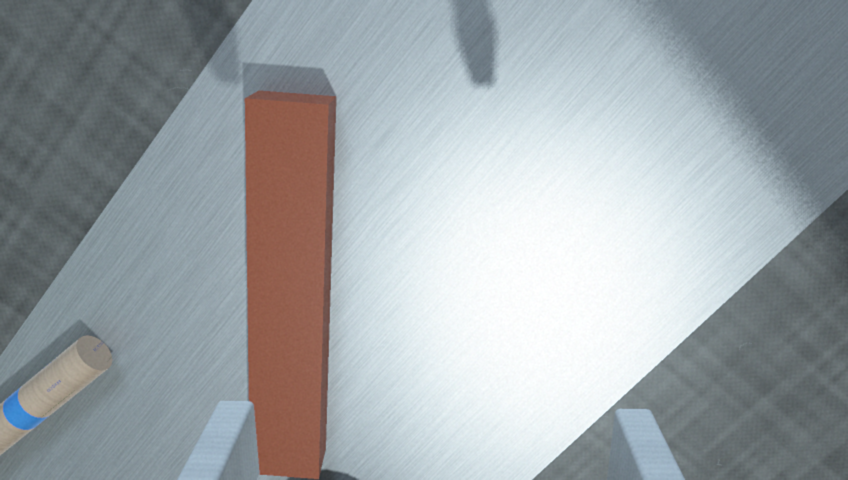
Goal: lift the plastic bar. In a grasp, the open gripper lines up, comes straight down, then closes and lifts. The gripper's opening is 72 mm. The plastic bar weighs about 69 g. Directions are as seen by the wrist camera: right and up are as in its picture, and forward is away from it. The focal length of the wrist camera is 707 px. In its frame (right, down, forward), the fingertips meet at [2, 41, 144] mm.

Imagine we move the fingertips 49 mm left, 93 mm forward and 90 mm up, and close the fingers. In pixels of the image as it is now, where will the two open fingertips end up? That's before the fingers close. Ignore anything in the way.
[176, 94] and [390, 97]

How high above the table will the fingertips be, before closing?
11 mm

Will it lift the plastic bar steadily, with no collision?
Yes.
